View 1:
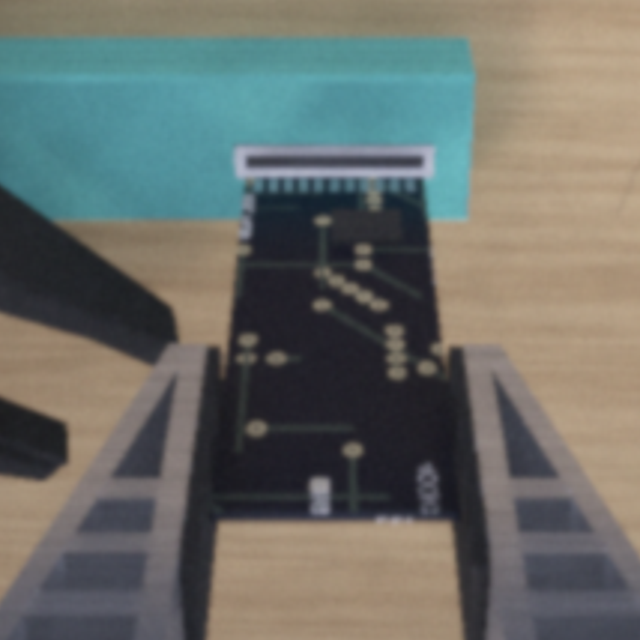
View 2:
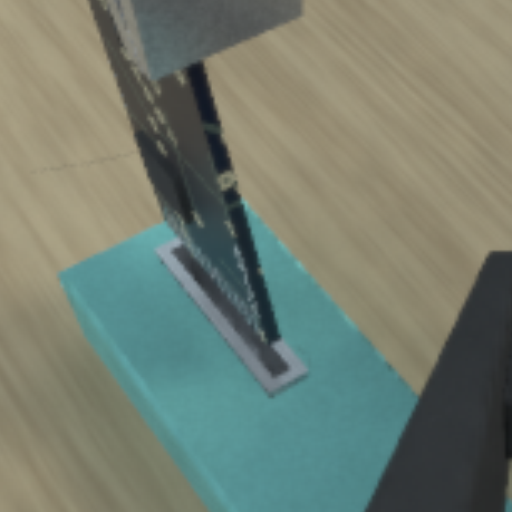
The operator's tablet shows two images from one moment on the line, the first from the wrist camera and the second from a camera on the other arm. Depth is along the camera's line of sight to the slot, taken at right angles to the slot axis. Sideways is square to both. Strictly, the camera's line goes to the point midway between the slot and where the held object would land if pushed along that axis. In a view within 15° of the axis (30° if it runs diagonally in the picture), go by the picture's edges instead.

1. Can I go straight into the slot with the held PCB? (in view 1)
Yes. It's lined up and straight, so slide it straight in.
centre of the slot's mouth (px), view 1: (334, 162)
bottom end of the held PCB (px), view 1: (334, 181)
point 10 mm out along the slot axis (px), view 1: (334, 201)
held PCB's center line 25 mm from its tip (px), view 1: (334, 290)
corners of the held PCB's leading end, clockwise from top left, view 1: (245, 176), (424, 176), (424, 186), (245, 186)
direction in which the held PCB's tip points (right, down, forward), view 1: [0.00, -0.48, 0.88]
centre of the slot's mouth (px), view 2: (228, 307)
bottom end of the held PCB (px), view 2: (220, 278)
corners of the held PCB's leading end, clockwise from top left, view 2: (164, 221), (177, 215), (281, 340), (268, 347)
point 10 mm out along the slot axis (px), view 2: (209, 246)
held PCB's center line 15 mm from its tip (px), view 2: (189, 180)
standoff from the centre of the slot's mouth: 4.7 mm
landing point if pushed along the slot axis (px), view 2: (229, 306)
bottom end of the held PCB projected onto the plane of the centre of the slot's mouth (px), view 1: (334, 163)
